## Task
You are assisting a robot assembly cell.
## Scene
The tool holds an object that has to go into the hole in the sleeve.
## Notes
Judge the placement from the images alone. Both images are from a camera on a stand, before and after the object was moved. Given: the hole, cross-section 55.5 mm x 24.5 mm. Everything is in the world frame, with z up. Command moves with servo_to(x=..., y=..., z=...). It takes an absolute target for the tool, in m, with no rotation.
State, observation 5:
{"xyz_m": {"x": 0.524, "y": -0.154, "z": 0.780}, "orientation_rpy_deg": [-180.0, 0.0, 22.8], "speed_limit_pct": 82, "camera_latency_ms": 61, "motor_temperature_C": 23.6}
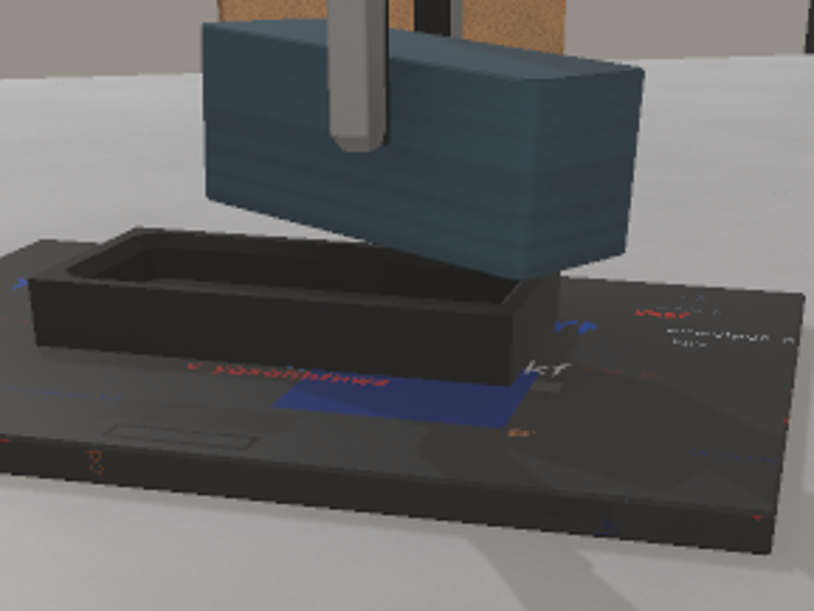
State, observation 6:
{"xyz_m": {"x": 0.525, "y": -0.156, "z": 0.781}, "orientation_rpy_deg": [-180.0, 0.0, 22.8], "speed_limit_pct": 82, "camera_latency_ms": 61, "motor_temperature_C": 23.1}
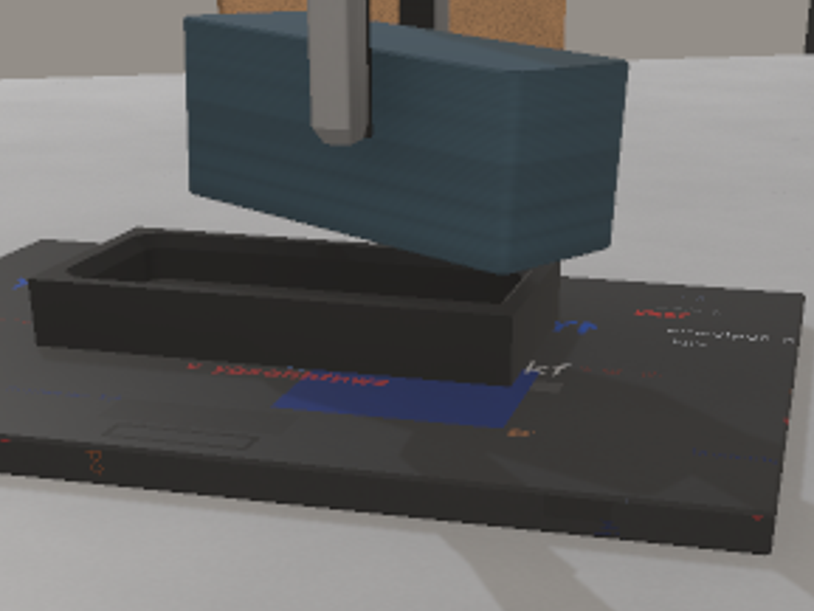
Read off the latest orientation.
[-180.0, 0.0, 22.8]
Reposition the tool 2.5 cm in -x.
servo_to(x=0.500, y=-0.156, z=0.781)
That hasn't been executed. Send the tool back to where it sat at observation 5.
servo_to(x=0.524, y=-0.154, z=0.780)
